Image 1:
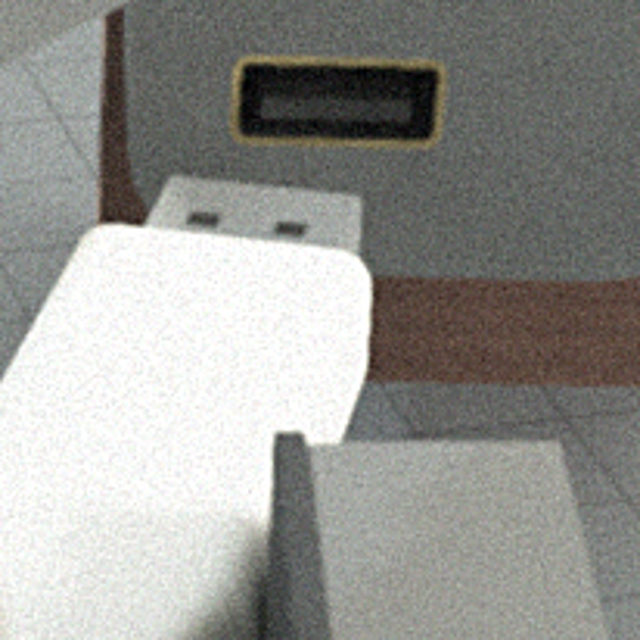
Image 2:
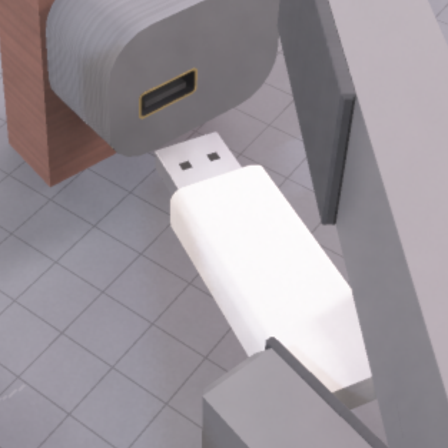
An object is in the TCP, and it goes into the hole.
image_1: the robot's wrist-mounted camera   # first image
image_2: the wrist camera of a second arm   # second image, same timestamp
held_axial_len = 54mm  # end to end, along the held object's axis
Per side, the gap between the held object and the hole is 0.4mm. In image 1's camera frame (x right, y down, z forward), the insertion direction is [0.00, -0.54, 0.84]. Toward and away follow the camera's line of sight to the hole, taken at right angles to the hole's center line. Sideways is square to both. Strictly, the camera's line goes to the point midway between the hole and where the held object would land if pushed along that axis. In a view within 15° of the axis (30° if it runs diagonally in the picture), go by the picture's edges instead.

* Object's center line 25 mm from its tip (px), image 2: x=252, y=249
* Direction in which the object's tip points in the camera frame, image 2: [-0.36, -0.50, 0.78]
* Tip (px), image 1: x=264, y=217
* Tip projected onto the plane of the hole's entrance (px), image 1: x=256, y=137
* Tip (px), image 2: x=185, y=149
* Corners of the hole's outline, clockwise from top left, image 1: x=240, y=62, x=440, y=67, x=433, y=142, x=236, y=137
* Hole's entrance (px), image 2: x=168, y=93
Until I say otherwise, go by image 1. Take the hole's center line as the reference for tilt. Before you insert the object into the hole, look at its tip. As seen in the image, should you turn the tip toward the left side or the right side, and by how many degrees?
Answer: The left side, 14 degrees
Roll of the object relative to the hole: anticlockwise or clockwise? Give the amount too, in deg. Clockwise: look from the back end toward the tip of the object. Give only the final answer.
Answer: 2 degrees anticlockwise
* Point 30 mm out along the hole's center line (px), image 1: x=373, y=327
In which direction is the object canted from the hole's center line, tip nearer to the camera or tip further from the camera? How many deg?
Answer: 3 degrees further
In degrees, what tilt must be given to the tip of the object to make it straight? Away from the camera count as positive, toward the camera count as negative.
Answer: -3°
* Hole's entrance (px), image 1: x=337, y=102
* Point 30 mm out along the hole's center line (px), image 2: x=280, y=187
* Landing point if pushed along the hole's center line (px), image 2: x=146, y=114
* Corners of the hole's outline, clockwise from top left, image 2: x=140, y=95, x=195, y=69, x=194, y=90, x=140, y=117
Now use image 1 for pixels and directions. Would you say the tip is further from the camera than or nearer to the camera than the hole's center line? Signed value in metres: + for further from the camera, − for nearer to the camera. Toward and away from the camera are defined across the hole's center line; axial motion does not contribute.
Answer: +0.002
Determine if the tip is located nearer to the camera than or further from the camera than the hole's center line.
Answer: Further
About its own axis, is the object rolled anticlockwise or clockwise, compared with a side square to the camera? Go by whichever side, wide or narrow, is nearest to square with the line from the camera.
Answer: Anticlockwise
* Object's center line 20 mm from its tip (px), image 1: x=194, y=369
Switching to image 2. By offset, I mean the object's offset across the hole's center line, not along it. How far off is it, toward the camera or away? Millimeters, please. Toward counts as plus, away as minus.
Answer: +1 mm
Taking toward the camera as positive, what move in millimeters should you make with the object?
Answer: -1 mm
